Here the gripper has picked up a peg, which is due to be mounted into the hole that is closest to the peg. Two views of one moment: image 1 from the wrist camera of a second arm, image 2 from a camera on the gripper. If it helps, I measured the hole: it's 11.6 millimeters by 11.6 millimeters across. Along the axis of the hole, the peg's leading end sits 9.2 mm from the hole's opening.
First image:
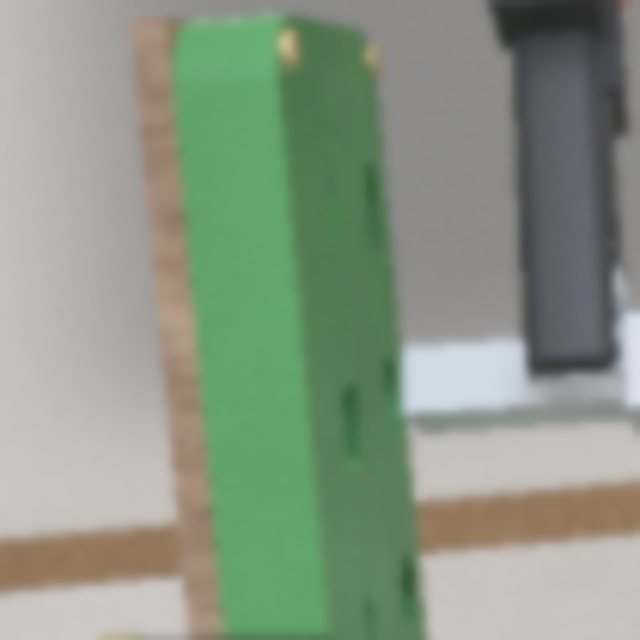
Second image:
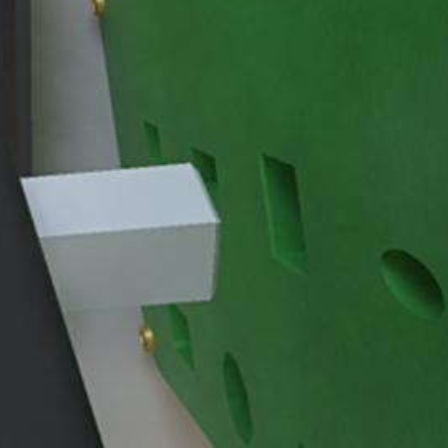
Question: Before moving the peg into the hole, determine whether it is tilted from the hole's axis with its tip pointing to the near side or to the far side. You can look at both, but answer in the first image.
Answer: Far side

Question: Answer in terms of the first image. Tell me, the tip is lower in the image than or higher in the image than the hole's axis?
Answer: Higher

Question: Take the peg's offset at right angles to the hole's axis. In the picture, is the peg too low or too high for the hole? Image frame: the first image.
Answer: It's too high in the picture.

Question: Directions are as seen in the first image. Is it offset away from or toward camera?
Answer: Toward

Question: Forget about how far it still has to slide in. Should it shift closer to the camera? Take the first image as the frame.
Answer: No

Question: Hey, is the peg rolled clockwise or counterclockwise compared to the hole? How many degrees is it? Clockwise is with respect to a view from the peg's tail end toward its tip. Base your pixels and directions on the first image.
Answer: 27.1 degrees clockwise

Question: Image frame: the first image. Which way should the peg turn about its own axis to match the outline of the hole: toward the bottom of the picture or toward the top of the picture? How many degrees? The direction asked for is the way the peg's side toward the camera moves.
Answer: 27.1 degrees down
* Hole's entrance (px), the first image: (352, 425)
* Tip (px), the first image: (409, 392)
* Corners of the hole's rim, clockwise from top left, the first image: (341, 392), (356, 383), (363, 457), (348, 469)
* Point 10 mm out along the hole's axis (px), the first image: (418, 420)
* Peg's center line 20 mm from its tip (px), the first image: (540, 383)
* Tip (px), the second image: (206, 230)
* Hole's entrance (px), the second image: (282, 213)
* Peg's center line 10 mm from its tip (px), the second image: (110, 238)
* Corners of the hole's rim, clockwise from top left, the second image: (259, 153), (293, 168), (308, 278), (273, 254)
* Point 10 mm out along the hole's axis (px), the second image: (188, 227)
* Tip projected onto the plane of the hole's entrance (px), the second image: (296, 217)
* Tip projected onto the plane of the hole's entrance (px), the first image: (349, 396)
